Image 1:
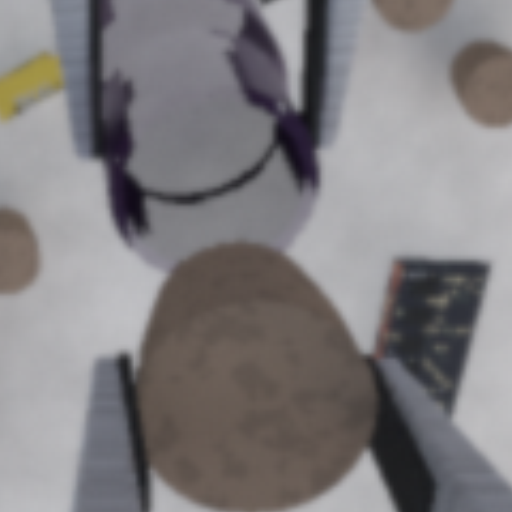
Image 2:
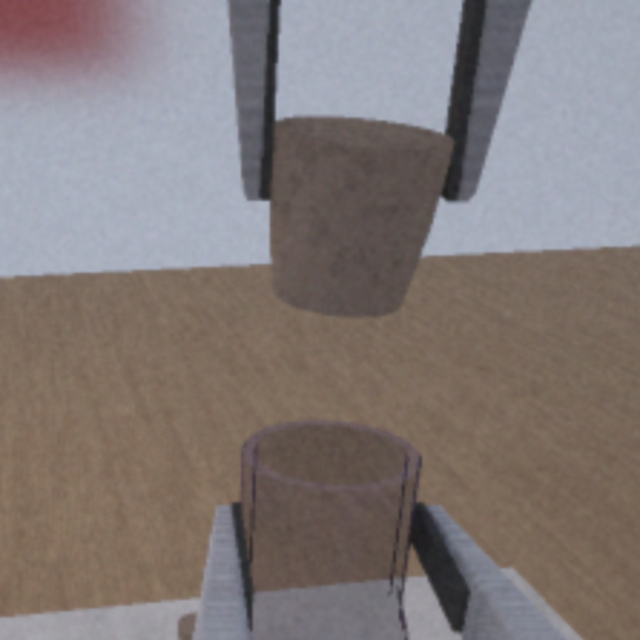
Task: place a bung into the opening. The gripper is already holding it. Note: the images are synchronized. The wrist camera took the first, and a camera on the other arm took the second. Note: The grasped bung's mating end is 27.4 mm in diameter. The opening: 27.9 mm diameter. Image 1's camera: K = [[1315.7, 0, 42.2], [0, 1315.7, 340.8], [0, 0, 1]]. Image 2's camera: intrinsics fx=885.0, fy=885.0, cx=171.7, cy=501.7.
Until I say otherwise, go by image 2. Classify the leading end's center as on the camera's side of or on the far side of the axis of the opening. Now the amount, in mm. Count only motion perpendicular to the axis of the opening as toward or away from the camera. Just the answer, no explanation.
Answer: Far side, 8.2 mm
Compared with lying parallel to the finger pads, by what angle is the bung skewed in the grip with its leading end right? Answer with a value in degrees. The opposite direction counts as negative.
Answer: -4
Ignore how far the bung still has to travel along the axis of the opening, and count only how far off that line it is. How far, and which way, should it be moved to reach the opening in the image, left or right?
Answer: 1.4 mm right
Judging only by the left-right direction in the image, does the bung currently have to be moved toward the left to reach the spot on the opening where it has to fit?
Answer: No
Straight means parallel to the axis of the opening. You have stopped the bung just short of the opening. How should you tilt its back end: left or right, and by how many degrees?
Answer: Left, 5°
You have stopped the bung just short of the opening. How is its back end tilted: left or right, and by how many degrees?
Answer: Right, 5°
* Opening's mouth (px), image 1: (213, 187)
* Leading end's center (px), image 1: (236, 320)
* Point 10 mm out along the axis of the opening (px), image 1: (222, 214)
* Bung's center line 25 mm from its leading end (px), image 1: (252, 404)
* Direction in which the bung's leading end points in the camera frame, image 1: [0.05, -0.42, 0.90]
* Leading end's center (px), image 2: (336, 294)
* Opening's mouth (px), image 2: (330, 452)
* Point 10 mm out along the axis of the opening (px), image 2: (335, 400)
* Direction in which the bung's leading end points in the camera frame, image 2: [-0.07, 0.85, 0.53]
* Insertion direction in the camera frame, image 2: [0.00, 0.89, 0.45]
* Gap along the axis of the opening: 26.9 mm
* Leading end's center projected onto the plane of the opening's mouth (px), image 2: (324, 435)
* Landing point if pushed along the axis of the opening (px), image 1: (211, 236)
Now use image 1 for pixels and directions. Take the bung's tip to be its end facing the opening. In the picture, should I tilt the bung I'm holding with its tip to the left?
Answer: Yes
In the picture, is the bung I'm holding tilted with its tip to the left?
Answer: No
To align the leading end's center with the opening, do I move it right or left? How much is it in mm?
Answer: Right, 2.6 mm
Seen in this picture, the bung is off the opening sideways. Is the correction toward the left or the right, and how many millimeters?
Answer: Toward the right, 2.6 mm
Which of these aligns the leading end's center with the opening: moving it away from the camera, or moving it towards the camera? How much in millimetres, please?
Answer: Towards, 7.9 mm
